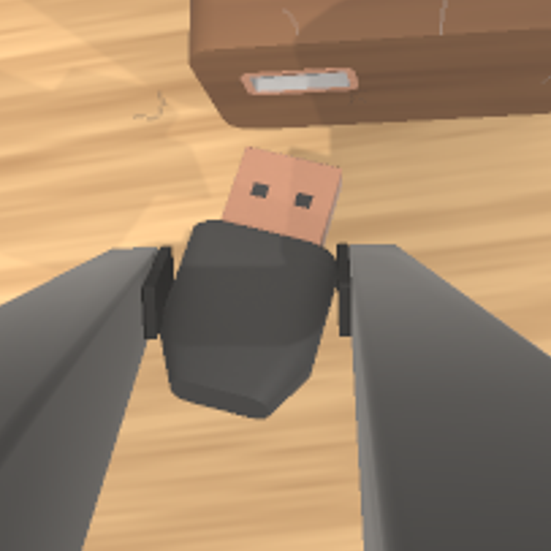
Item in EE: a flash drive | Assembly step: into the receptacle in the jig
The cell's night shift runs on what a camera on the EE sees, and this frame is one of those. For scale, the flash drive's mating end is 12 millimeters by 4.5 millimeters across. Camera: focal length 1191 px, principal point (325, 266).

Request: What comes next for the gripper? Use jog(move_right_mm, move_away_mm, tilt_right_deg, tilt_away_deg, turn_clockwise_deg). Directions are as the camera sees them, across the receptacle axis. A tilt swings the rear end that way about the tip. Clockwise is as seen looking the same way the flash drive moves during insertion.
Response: jog(0.6, 3.8, 15, 13, -8)
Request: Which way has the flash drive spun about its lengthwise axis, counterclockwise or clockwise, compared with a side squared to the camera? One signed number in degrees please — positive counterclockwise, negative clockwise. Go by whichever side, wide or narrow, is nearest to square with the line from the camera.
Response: 9.4
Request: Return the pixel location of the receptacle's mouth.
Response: (300, 81)
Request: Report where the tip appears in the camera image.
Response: (294, 165)
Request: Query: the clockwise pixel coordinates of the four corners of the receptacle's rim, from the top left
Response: (248, 77), (345, 71), (350, 86), (256, 91)
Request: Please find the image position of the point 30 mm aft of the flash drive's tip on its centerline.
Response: (222, 389)
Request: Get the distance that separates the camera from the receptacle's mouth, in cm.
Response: 15.3 cm
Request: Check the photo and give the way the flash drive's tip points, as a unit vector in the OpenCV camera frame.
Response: [0.25, -0.86, 0.45]
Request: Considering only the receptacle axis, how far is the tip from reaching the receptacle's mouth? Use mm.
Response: 12.6 mm
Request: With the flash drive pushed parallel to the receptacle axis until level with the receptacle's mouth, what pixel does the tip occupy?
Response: (295, 69)
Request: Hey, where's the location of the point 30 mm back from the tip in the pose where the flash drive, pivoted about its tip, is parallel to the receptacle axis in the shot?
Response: (292, 413)
